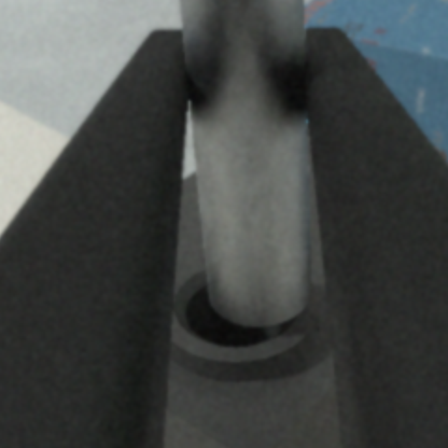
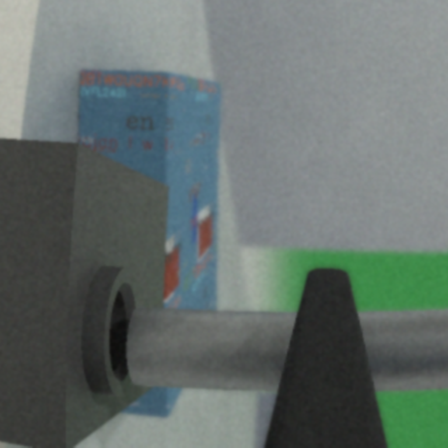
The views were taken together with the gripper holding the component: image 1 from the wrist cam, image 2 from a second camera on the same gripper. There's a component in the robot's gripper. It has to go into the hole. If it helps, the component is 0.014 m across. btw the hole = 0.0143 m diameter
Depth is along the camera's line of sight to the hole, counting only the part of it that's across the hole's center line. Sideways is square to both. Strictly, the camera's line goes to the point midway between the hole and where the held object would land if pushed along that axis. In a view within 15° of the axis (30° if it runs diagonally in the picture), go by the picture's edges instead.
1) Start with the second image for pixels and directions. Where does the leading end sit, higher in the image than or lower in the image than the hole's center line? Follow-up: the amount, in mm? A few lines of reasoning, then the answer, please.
Leading end at (138, 345), hole at (123, 332)
Gap along the axis ≈ 2.2 mm
Pushed straight in, it lands at (126, 344)
Its miss has a component of 12.3 px toward the bottom of the picture
Scale that way ≈ 5.67 px/mm
Offset = 12.3 / 5.67 = 2.2 mm
=> 2.2 mm lower
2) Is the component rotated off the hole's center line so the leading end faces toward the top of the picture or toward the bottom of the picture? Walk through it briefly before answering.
Leading end at (138, 345)
50 mm back along its center line: (429, 349)
If it were straight, that would be at (428, 358)
The difference has a component of 8.4 px toward the top of the picture
At about 5.73 px/mm, that's 8.4 / 5.73 = 1.5 mm
Its tail end leans asin(1.5 / 50) = 2° that way, so its leading end points toward the bottom of the picture
=> down
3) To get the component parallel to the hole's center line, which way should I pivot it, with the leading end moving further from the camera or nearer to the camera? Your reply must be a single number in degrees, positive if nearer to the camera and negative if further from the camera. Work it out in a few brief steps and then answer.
Leading end at (138, 345)
50 mm back along its center line: (429, 349)
If it were straight, that would be at (428, 358)
The difference has a component of 1.3 px nearer to the camera
At about 0.89 px/mm, that's 1.3 / 0.89 = 1.5 mm
Its tail end leans asin(1.5 / 50) = 2° that way, so its leading end points further from the camera
=> 2
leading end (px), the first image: (260, 291)
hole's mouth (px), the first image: (236, 303)
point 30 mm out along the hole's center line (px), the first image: (231, 117)
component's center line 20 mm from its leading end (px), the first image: (252, 170)
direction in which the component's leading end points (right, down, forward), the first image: [0.05, 0.88, 0.48]
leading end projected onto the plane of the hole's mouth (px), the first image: (260, 303)
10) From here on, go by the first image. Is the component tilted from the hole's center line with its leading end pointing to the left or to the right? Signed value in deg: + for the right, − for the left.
2
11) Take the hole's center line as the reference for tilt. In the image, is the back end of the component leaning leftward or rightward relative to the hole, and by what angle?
Leftward, 2°
